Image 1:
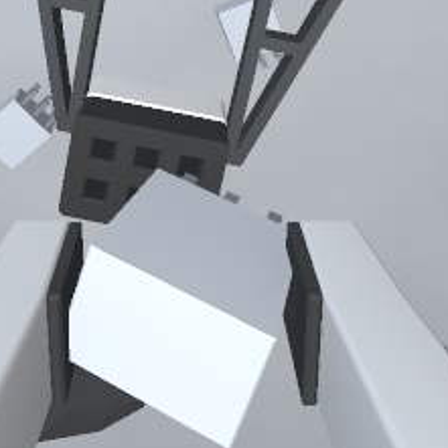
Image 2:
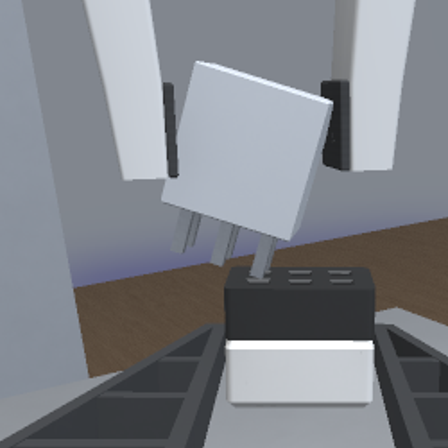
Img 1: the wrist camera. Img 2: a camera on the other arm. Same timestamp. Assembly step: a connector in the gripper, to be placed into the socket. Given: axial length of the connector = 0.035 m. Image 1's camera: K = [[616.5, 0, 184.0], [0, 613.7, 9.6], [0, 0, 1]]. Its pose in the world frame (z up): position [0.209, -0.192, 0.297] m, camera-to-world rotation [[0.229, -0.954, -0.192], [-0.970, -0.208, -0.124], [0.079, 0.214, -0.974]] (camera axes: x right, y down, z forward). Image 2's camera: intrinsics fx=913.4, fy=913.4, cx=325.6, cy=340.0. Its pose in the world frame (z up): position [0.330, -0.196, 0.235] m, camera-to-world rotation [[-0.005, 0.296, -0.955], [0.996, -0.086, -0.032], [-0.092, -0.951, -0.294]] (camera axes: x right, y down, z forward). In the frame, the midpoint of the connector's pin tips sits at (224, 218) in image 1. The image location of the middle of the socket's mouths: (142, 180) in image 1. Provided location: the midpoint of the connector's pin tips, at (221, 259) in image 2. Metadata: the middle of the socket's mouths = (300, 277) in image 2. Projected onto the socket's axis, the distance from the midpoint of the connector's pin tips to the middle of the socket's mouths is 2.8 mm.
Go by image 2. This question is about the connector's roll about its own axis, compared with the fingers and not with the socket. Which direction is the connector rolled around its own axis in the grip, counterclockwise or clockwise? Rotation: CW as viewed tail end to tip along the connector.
Clockwise
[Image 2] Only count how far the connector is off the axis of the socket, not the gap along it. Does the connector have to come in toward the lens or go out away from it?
in
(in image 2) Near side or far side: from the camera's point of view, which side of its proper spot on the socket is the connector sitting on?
Far side
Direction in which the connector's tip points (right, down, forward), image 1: [0.29, -0.13, 0.95]
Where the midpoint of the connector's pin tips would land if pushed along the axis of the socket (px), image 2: (221, 273)
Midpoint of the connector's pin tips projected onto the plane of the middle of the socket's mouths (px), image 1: (223, 210)
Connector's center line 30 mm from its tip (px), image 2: (261, 109)
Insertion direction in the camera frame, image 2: [-0.01, 0.96, 0.28]
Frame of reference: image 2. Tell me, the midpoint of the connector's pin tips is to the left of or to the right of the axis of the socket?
Left
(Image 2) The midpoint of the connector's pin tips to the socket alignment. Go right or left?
Right
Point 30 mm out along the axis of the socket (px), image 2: (300, 119)
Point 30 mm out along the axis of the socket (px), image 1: (122, 287)
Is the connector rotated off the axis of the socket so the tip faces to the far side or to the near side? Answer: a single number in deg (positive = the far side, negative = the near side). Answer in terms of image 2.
1
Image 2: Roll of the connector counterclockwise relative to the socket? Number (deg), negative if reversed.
-6
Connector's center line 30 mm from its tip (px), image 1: (171, 322)
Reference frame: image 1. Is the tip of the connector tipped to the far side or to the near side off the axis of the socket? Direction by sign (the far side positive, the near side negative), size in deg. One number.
3
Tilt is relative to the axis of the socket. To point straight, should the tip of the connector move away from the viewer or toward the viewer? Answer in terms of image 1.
toward
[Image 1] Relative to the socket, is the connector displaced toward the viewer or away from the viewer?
Away from the viewer
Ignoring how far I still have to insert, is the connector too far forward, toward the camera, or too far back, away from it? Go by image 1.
It's too far back.
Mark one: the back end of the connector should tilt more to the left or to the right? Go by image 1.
right
